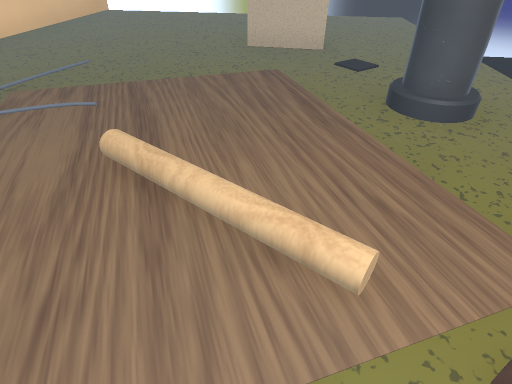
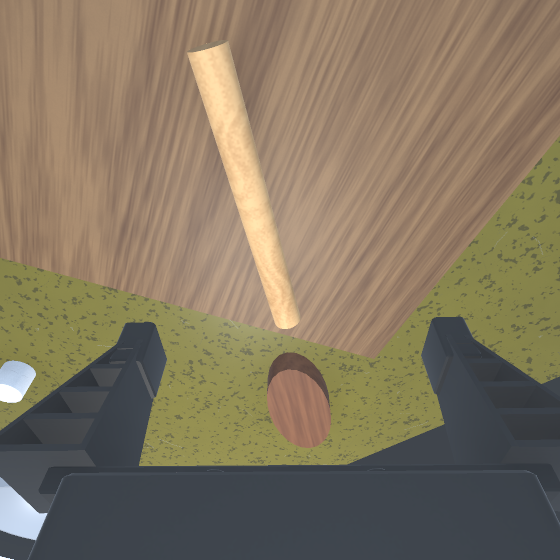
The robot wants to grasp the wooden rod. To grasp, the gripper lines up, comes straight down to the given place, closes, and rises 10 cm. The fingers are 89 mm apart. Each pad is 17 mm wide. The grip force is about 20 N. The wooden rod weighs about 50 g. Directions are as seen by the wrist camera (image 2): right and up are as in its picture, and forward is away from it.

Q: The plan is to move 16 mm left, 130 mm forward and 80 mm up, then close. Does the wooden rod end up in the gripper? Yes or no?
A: Yes

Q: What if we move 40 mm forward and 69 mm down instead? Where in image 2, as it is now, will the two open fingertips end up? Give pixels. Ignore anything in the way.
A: (189, 483) and (391, 482)

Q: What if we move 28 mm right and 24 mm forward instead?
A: (248, 332) and (473, 328)
